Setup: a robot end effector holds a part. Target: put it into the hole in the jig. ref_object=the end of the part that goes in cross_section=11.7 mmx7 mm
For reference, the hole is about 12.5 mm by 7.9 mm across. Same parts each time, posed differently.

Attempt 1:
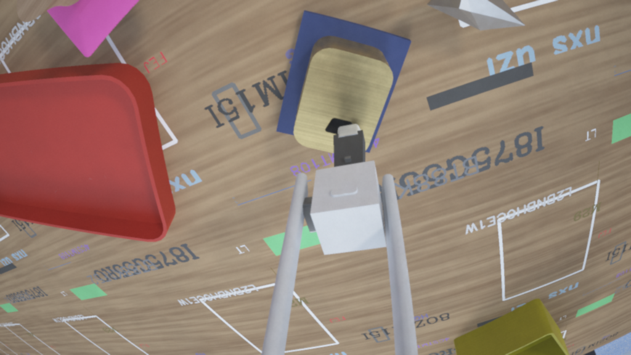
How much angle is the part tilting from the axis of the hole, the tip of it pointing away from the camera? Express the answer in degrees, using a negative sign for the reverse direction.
1
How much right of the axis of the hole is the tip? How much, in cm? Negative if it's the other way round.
0.39

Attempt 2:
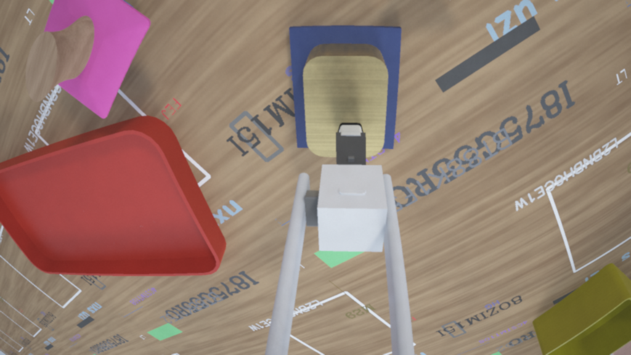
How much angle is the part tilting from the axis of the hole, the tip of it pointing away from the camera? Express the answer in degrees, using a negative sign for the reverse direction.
0
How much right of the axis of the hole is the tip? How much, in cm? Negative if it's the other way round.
0.00

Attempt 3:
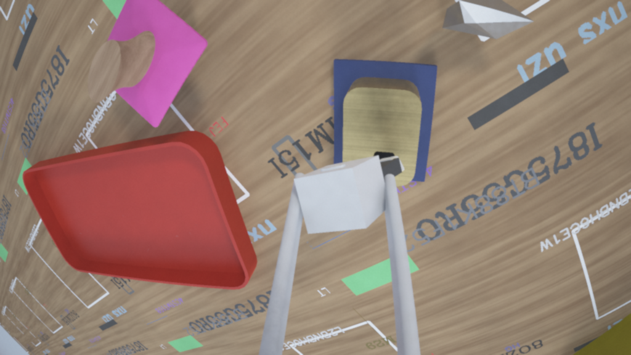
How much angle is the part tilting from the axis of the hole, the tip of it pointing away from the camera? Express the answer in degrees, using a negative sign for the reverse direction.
14
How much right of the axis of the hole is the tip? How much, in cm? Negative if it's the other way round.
0.35

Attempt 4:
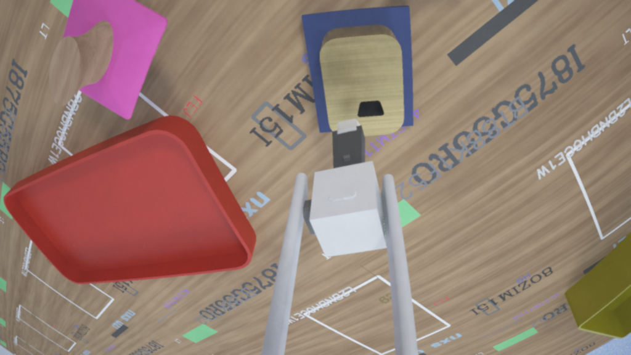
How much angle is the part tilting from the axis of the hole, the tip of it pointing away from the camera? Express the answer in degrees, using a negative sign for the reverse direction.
-3
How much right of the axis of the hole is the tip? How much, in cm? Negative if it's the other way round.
-1.05

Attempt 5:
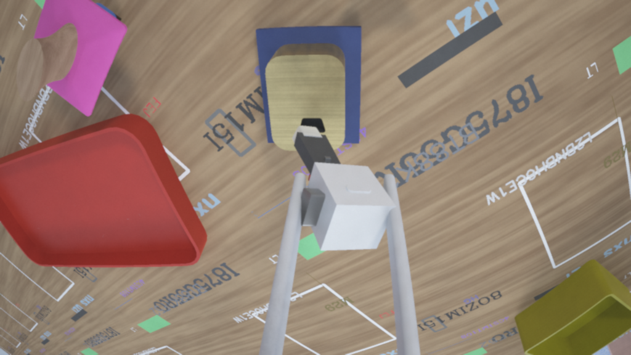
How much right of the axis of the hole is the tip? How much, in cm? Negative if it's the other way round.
-0.21
